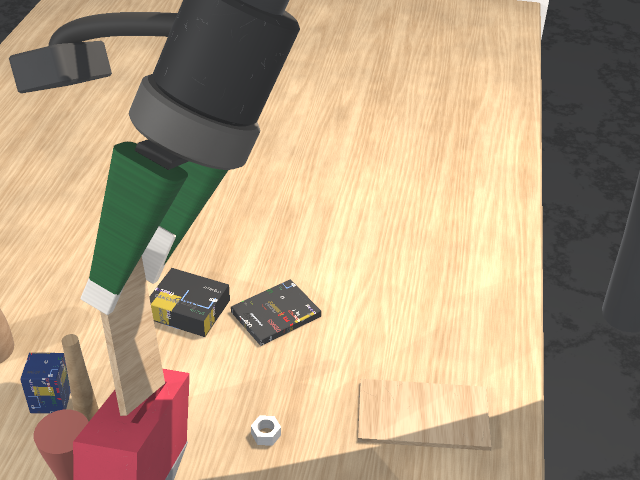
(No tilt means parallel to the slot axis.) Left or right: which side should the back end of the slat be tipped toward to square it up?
Right
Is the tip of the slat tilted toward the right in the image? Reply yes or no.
yes
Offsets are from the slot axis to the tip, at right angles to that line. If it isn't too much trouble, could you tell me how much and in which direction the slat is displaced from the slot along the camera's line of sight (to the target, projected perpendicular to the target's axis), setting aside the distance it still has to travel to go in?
5.6 mm toward the camera
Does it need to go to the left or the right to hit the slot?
right
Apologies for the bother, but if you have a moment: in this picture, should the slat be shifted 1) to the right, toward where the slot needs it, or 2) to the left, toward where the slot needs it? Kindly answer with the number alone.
1
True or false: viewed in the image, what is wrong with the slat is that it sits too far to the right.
False
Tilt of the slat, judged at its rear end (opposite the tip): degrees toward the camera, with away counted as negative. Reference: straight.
-12°
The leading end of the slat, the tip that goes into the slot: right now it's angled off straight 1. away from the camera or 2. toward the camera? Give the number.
2
